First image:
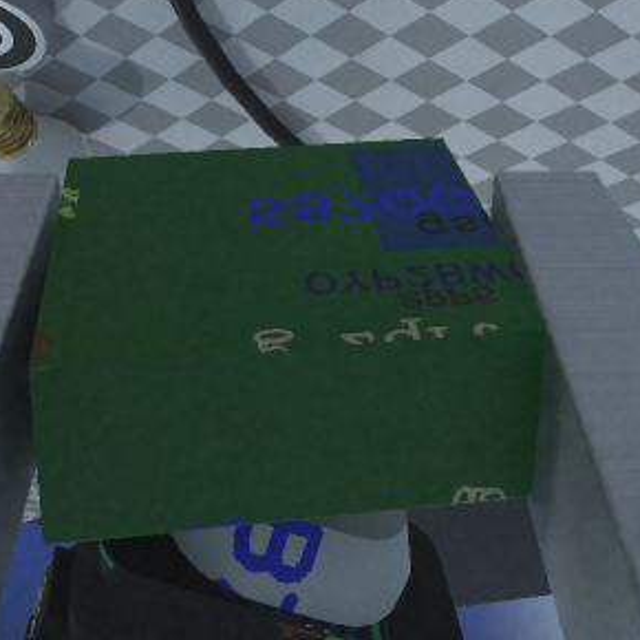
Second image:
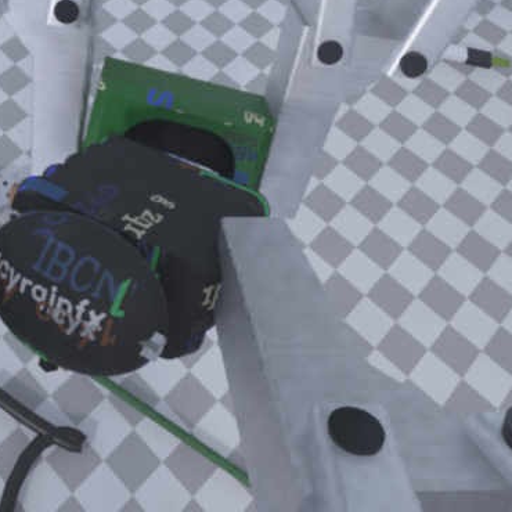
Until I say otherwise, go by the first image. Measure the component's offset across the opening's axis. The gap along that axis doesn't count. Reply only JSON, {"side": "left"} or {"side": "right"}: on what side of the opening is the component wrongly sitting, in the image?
{"side": "right"}

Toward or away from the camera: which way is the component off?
Away from the camera

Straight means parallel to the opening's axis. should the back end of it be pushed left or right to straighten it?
right

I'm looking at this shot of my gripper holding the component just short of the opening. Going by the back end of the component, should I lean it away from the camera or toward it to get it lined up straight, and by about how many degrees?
Away from the camera, 5.1°

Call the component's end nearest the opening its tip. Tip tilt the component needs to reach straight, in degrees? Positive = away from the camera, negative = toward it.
-5.1°
